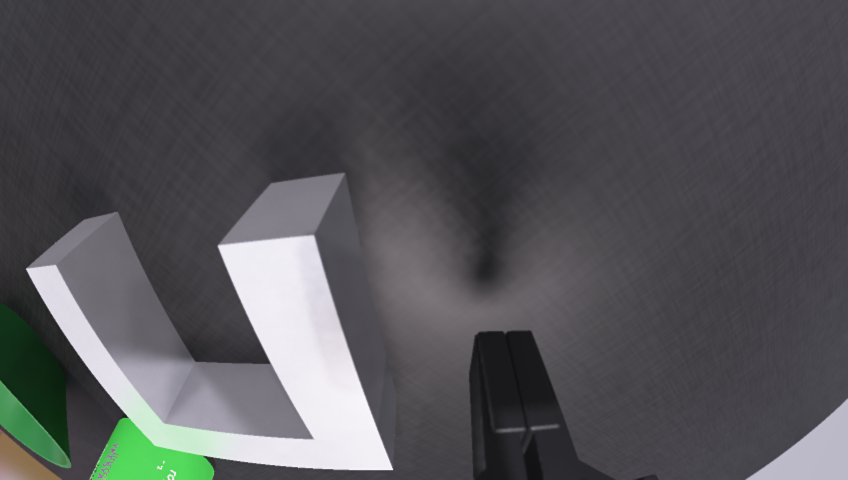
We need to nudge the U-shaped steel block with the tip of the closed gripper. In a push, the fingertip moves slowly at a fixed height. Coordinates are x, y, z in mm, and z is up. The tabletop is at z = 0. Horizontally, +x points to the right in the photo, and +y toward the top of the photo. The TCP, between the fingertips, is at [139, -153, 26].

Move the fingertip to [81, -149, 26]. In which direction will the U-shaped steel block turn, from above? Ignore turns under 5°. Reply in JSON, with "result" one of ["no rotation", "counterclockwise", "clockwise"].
{"result": "counterclockwise"}

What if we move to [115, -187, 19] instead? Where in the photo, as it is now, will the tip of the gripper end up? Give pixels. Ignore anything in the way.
[414, 407]
